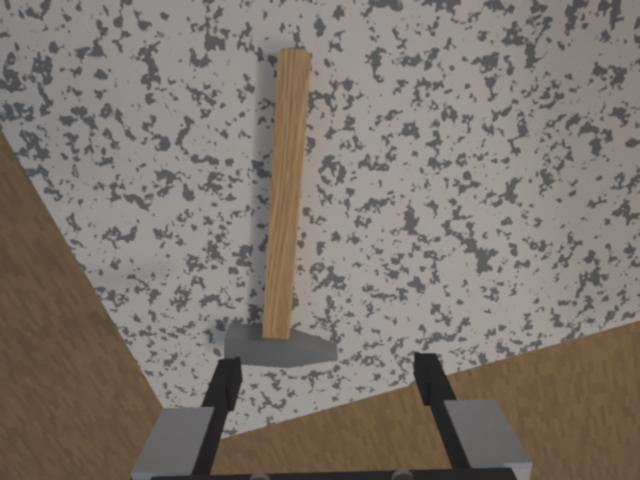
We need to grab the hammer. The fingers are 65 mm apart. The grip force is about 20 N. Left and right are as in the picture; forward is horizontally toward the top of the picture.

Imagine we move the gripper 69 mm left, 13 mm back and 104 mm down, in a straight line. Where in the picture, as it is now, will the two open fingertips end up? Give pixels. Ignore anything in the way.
(163, 283) and (266, 280)

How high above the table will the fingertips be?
56 mm

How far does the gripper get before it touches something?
All the way

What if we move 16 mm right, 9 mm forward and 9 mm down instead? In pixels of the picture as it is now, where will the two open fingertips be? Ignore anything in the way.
(284, 333) and (450, 328)

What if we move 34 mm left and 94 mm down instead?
(213, 270) and (321, 266)
